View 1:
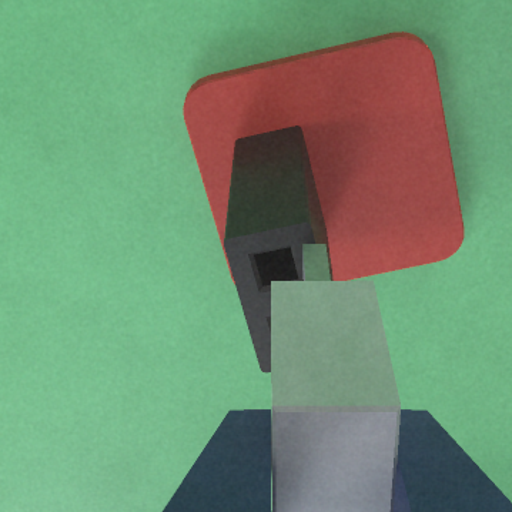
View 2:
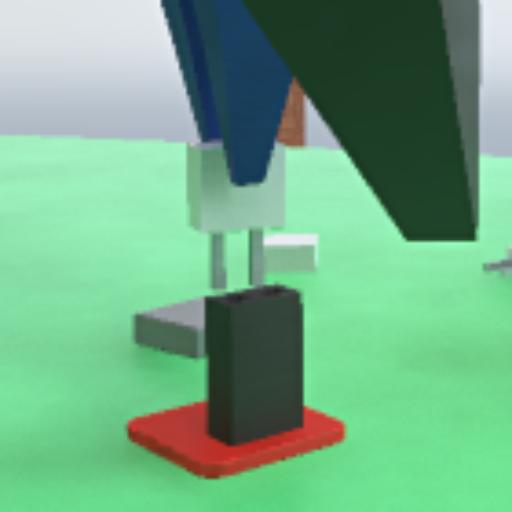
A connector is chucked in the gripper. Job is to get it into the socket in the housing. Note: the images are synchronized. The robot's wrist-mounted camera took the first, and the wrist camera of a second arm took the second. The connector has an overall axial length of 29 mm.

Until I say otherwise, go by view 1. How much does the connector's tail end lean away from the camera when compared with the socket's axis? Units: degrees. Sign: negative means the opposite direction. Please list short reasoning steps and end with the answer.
If it were straight, the connector would be seen about 32° from end-on
It's seen about 32° from end-on
Its tail end leans 32 - 32 = 0°
=> 0

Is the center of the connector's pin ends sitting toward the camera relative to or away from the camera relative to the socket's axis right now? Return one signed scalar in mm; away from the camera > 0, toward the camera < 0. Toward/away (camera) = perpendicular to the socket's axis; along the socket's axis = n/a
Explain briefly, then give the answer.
View 1: leading end at (313, 287), socket at (285, 300)
View 2: leading end at (237, 287), socket at (254, 294)
Let g be the gap along the axis, d the offset away from view 1's camera, and s the offset to the right in view 1
s ≈ 3.1 mm
In view 1 it looks -1.3 mm out along the axis: 0.54 g + 0.84 d - 0.03 s = -1.3
In view 2 it looks 1.5 mm out along the axis: 0.97 g + 0.09 d + 0.22 s = 1.5
Solving: g = 1.0 mm, d = -2.1 mm
=> -2.1

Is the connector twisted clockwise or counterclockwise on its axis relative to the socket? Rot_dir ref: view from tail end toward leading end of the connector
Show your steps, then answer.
Across its leading end, its midline runs from (301, 287) to (324, 287)
Matched to the socket, that would run from (302, 289) to (324, 285)
So it's rolled about 13° clockwise
=> clockwise
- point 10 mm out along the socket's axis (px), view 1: (286, 357)
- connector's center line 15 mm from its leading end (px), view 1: (321, 378)
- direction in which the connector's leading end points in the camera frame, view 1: [-0.01, -0.37, 0.93]
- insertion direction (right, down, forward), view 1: [0.00, -0.37, 0.93]
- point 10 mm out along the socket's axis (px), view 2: (253, 245)
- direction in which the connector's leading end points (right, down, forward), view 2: [-0.01, 0.99, 0.14]
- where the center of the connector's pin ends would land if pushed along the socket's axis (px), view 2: (237, 292)
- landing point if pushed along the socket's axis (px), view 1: (312, 281)
